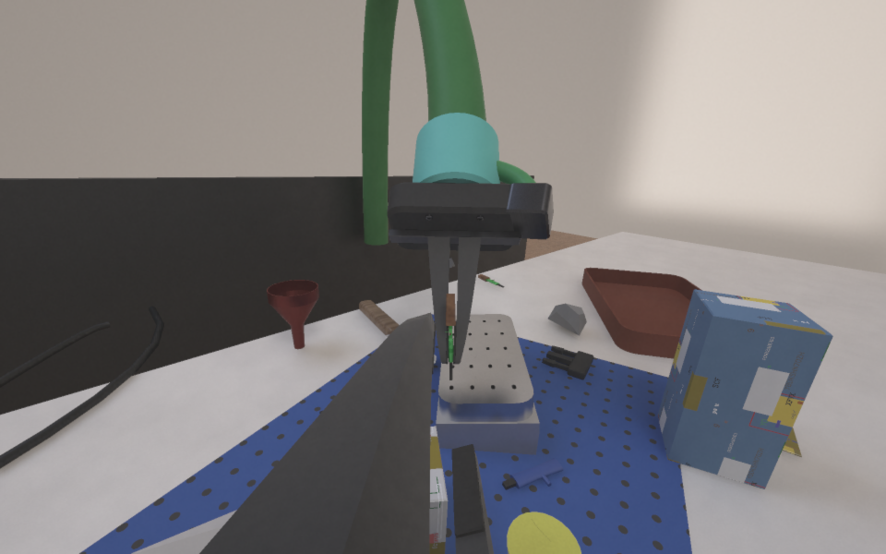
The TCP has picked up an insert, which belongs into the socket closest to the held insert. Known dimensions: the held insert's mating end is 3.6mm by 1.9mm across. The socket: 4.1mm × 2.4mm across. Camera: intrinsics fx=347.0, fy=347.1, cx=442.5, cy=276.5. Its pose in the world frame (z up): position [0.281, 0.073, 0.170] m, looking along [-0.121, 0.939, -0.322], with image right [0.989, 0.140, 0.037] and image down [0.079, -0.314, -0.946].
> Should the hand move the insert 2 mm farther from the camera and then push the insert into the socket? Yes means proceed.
No. Swing the insert's rear end 3° left and 17° closer to the camera, pivoting on its leading end. Then make that move, and guide it straight in.
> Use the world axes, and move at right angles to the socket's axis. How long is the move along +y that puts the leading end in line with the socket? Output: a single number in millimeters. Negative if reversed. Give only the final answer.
2
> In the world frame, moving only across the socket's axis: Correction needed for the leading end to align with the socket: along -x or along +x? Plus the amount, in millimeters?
0 mm
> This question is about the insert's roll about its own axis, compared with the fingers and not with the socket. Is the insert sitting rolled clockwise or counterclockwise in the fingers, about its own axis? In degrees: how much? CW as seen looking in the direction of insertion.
Can't tell exactly from this view: probably between 49° clockwise and 17° counterclockwise. A closer look or another angle would help.
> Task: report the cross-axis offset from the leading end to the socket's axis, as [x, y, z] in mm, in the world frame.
[-0.4, 2.2, 0.0]
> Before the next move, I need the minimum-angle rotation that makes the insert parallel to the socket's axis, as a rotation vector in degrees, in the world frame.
[18, 0, 2]
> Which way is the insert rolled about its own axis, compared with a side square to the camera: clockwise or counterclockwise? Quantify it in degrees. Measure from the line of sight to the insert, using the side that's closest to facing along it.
Unclear from this view: probably between 10° clockwise and 55° counterclockwise. I'd look again from closer, or from another side.
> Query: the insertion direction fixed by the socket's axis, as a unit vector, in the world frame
[0.09, 0.01, -1.00]
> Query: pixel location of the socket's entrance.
(451, 387)
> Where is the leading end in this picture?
(451, 379)
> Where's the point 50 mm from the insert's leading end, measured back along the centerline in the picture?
(450, 299)
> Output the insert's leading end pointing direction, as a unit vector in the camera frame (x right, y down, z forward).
[0.01, 1.00, 0.02]
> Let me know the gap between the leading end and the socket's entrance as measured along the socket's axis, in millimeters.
7 mm
